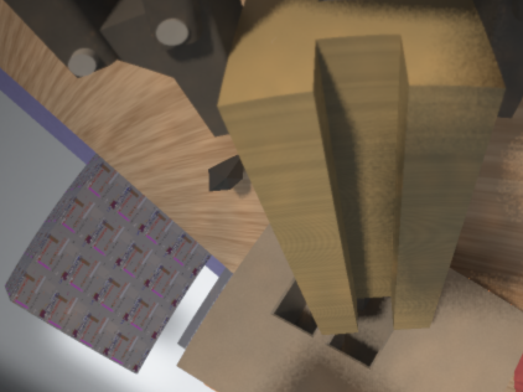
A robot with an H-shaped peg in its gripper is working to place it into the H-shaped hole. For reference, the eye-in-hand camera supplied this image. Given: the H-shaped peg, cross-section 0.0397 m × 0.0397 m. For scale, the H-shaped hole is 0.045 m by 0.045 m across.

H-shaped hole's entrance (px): (349, 293)
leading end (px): (372, 281)
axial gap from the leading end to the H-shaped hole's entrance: 14 mm
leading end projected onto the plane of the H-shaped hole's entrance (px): (370, 294)
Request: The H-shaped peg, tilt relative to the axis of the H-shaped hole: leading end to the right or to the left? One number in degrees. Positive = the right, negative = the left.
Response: 6
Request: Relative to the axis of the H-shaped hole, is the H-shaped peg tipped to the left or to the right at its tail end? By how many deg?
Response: 6° left
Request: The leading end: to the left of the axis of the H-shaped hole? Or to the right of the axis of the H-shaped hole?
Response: right
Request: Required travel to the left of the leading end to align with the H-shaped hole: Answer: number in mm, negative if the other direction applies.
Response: 9
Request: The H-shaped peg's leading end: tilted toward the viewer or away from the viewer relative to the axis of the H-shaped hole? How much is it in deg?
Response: 1° toward
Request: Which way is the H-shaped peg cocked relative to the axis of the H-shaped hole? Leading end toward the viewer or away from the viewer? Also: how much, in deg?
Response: 1° toward
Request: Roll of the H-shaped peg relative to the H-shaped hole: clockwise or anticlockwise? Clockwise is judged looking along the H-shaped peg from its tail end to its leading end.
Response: anticlockwise
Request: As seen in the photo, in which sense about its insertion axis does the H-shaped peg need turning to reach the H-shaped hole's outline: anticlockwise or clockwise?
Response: clockwise
